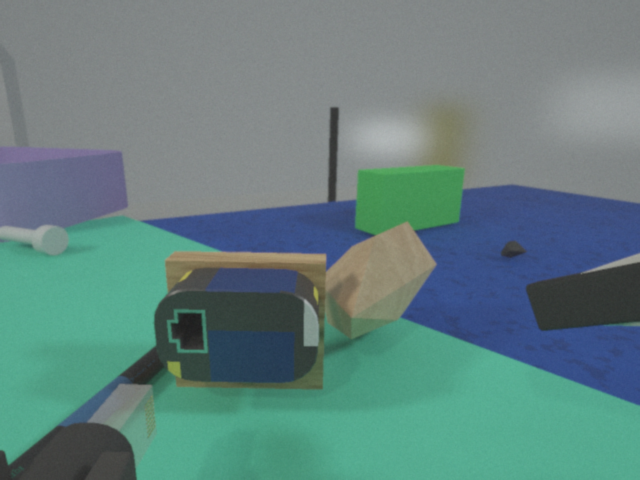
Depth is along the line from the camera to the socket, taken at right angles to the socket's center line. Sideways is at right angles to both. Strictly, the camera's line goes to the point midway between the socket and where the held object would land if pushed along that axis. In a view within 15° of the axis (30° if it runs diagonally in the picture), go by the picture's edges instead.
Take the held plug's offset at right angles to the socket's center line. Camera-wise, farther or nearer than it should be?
Nearer
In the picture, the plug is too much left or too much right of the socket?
Too much left
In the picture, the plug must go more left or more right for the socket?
More right
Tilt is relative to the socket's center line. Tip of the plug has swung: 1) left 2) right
2
